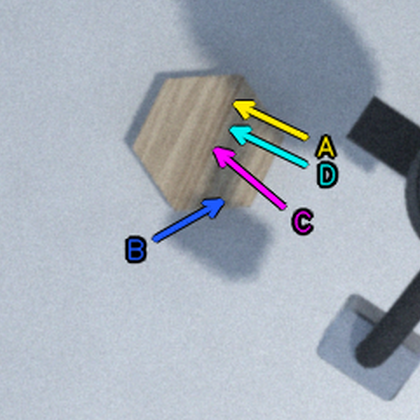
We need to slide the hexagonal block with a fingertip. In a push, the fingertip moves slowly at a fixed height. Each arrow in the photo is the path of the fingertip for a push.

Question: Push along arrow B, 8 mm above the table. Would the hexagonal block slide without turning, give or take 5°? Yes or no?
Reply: No

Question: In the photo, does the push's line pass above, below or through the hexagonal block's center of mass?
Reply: Below it

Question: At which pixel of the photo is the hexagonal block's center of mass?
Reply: (208, 143)

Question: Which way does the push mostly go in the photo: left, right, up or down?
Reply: right

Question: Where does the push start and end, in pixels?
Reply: From (155, 238) to (220, 202)
